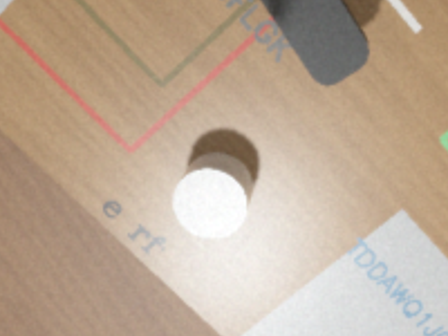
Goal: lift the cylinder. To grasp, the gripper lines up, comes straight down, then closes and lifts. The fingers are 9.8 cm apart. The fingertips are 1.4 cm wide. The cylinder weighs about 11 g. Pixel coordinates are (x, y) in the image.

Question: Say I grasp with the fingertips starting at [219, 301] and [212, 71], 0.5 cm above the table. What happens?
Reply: It's held firmly, and lifts cleanly.
